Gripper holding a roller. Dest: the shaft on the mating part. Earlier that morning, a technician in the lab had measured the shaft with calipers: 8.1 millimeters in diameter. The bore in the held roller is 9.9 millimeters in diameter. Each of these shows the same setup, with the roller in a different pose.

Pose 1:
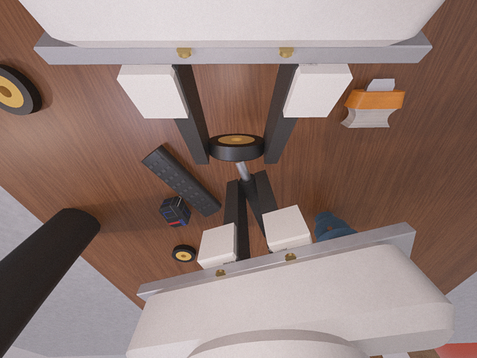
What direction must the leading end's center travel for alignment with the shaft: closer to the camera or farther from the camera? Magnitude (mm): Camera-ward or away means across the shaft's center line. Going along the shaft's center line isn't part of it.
farther, 1.4 mm
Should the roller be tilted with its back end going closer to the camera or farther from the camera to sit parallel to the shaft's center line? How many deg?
closer, 3°

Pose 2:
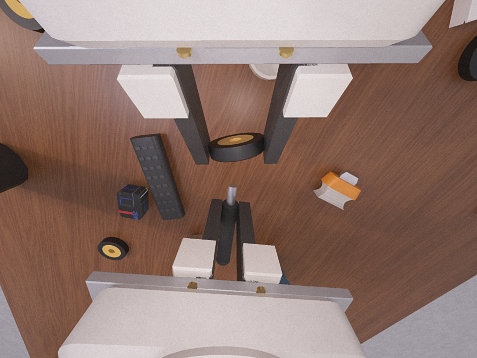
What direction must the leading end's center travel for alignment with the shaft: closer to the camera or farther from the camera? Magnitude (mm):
farther, 3.5 mm

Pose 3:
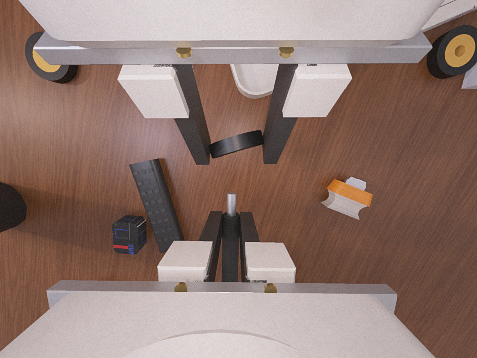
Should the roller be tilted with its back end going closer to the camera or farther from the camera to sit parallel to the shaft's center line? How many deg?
closer, 3°

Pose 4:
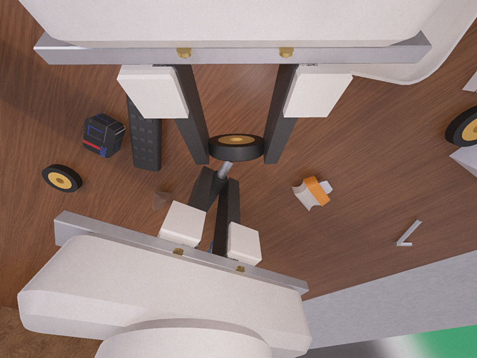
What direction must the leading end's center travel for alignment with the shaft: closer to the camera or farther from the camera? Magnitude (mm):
farther, 5.4 mm
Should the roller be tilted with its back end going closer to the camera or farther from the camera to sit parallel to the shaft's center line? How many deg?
closer, 3°

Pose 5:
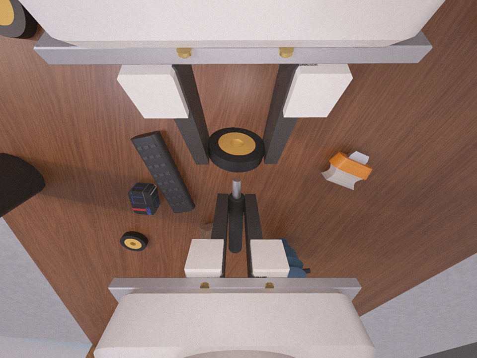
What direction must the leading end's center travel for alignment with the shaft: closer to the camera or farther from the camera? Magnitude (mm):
farther, 2.1 mm
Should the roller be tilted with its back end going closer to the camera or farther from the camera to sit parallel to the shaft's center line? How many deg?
farther, 15°
